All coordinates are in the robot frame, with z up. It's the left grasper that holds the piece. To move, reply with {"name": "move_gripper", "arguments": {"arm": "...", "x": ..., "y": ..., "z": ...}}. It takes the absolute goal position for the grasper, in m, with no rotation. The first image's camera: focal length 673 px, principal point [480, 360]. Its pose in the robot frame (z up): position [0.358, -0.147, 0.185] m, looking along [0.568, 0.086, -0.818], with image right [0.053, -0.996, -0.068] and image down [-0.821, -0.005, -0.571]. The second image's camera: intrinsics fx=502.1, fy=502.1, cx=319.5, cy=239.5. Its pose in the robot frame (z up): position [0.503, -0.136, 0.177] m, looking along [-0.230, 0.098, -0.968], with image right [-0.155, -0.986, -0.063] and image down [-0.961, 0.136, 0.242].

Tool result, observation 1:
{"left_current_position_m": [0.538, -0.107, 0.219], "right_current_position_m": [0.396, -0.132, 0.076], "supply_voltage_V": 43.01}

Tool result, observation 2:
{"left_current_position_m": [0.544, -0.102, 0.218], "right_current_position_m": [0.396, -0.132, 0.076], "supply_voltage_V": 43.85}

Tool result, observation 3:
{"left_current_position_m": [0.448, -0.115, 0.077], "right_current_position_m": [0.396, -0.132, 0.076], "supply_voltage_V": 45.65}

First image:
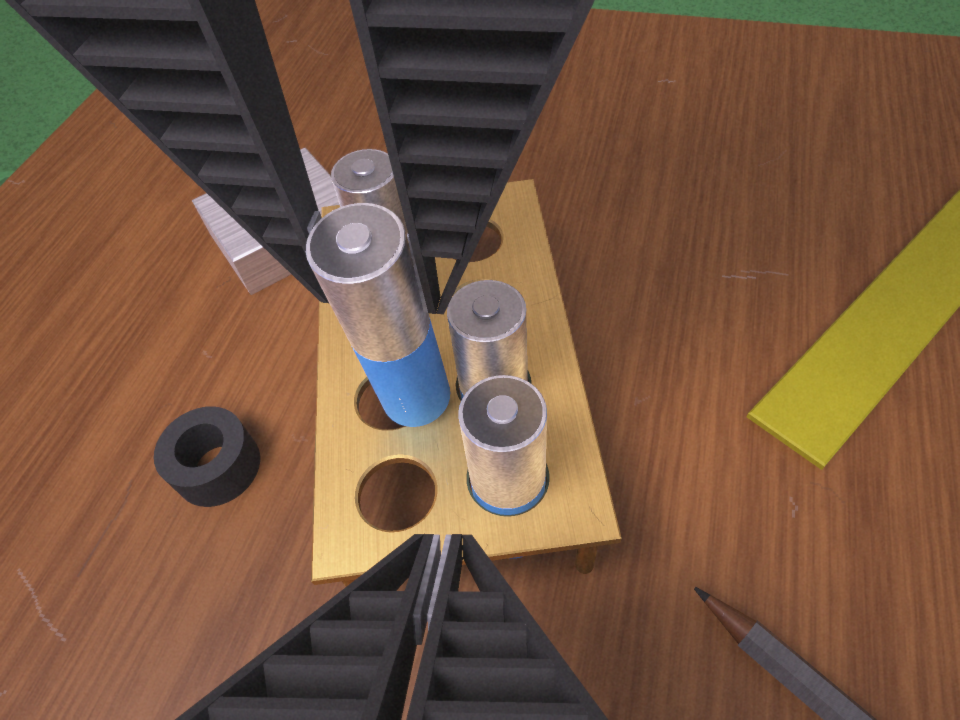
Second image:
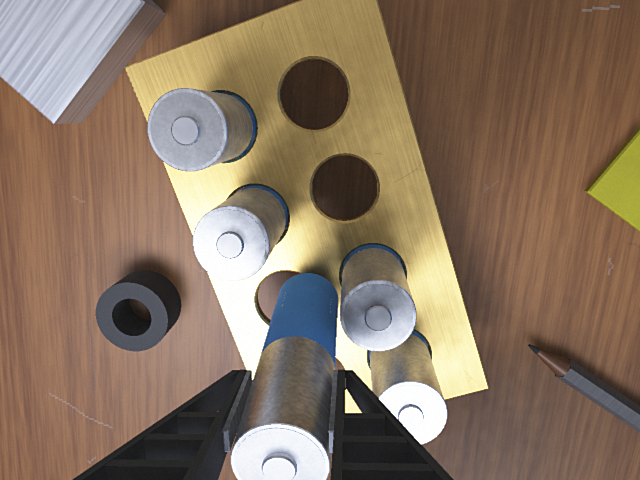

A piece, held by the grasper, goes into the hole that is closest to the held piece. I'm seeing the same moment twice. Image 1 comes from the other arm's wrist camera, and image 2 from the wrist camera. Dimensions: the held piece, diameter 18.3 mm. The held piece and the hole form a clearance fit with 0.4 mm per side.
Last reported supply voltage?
45.65 V
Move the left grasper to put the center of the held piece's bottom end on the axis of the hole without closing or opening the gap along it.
{"name": "move_gripper", "arguments": {"arm": "left", "x": 0.448, "y": -0.108, "z": 0.077}}
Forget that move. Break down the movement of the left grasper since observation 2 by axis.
[-0.096, -0.013, -0.141]
